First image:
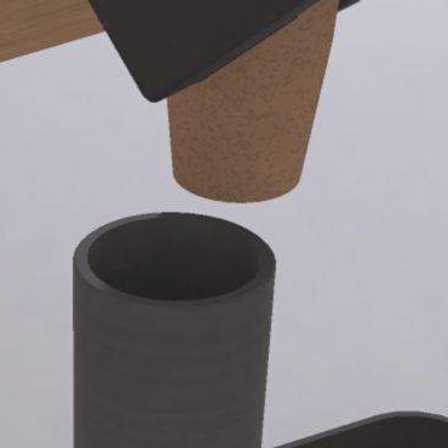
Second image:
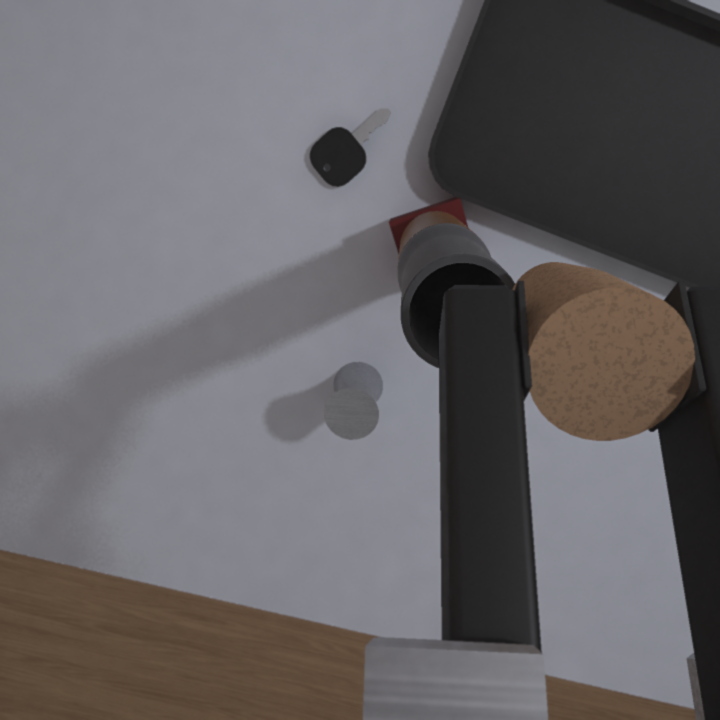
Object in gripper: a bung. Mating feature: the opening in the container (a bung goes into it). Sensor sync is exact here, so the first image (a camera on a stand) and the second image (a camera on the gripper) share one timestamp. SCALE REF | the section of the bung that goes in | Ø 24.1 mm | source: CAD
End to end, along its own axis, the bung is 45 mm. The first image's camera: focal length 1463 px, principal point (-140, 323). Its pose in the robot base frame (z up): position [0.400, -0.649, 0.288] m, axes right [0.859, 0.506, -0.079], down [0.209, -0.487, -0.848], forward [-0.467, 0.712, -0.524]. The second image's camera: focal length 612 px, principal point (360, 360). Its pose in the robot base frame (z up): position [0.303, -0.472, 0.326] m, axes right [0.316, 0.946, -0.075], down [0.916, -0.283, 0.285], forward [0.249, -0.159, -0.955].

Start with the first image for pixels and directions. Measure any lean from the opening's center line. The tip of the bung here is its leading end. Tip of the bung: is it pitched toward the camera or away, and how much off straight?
Away, 2°

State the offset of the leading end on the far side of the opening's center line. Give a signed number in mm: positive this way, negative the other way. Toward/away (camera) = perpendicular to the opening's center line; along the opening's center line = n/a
18.3

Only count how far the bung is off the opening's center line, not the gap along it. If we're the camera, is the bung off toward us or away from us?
away from us

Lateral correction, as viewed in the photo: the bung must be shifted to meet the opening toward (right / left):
Left

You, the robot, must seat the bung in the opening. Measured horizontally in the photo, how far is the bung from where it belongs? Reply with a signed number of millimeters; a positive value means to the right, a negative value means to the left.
+8.5 mm
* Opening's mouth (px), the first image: (173, 257)
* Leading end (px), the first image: (236, 172)
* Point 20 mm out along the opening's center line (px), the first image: (178, 131)
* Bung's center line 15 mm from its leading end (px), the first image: (242, 82)
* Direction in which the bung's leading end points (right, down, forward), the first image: [0.08, 0.83, 0.55]
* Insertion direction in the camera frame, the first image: [0.08, 0.85, 0.52]
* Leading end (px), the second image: (551, 303)
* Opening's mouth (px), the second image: (461, 314)
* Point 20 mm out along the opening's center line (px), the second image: (468, 335)
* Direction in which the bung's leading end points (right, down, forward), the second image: [0.09, -0.31, 0.95]
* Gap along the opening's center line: 4.8 mm
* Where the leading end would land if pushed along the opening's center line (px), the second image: (546, 299)
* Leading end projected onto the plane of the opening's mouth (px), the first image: (234, 201)
